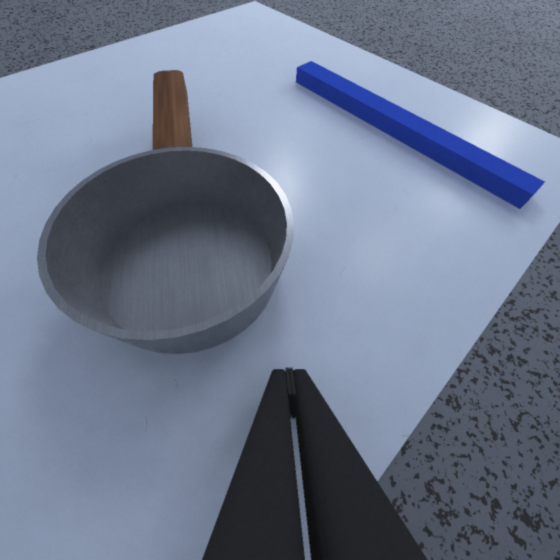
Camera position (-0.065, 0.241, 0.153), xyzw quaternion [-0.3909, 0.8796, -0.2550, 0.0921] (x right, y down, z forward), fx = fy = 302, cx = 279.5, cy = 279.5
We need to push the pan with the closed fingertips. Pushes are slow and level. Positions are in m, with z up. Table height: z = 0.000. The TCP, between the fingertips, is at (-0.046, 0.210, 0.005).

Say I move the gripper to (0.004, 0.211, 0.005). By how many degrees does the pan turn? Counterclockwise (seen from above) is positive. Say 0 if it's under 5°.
0

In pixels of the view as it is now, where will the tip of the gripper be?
(223, 309)
